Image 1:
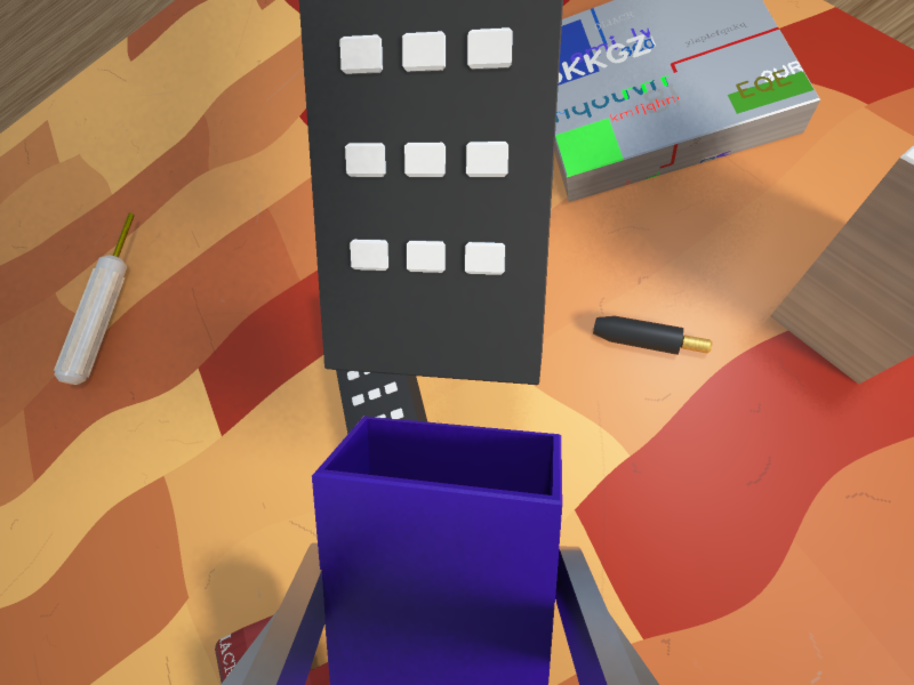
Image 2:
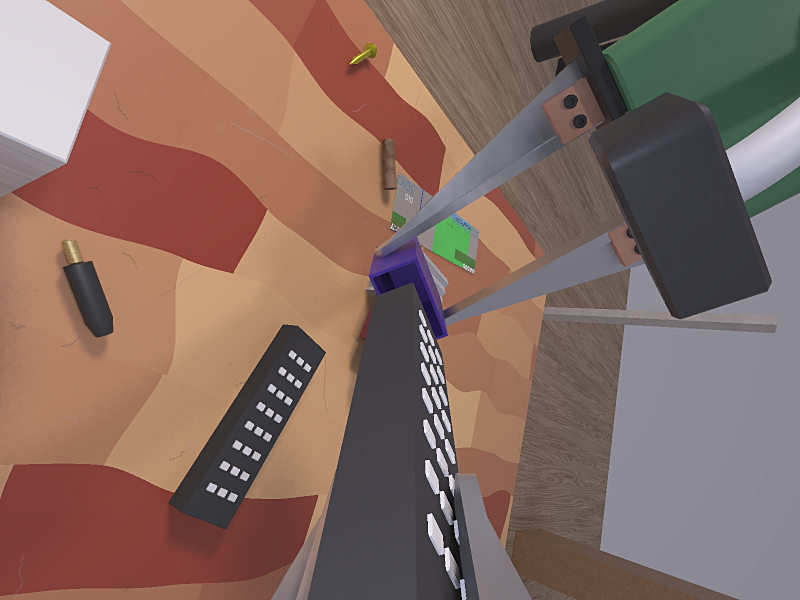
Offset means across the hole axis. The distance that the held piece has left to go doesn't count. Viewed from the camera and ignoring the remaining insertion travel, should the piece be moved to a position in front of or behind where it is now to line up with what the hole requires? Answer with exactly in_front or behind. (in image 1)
in_front
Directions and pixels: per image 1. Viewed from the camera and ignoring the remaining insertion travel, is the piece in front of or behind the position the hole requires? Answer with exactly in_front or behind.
behind
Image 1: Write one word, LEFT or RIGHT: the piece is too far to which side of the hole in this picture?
LEFT
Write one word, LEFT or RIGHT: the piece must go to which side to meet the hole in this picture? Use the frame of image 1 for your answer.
RIGHT
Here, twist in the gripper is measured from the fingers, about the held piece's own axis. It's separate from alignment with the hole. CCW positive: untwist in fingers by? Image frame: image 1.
-22°
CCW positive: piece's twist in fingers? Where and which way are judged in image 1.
+22°
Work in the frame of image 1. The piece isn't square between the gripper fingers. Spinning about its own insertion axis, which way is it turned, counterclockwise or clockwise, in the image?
counterclockwise
